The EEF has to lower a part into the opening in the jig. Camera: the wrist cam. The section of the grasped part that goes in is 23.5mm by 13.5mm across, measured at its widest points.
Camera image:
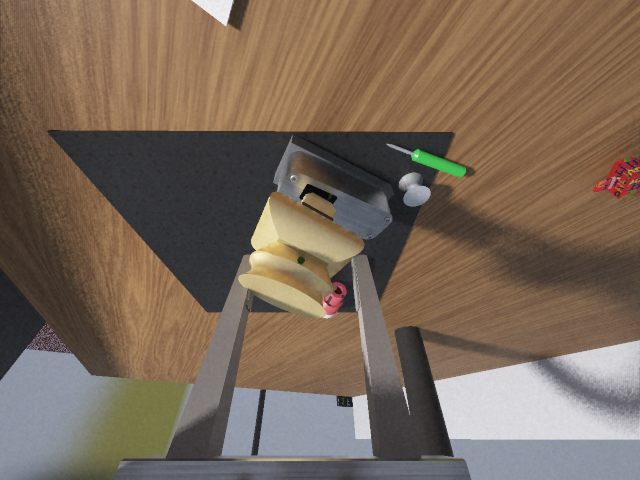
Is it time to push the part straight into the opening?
Not yet. Tilt the part's tail end 13° right and 3° to the far side, pivoting on its tip. Move the part 1 mm left and 2 mm to the near side. Then push it straight in.
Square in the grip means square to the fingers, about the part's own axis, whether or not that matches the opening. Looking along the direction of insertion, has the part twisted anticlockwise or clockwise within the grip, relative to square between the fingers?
clockwise
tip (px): [319, 202]
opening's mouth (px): [318, 197]
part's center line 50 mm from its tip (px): [299, 254]
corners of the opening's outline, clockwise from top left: [307, 183], [338, 197], [328, 210], [298, 198]
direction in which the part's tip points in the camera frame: [0.23, -0.71, 0.67]
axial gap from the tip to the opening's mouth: 2 mm
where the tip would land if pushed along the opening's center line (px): [319, 200]
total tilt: 13°
